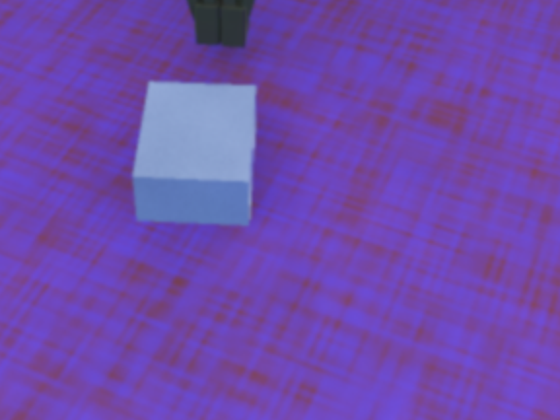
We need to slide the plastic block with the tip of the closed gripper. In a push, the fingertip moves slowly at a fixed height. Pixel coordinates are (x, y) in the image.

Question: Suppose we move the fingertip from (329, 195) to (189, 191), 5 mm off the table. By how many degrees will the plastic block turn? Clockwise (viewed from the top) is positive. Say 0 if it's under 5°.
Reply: 42
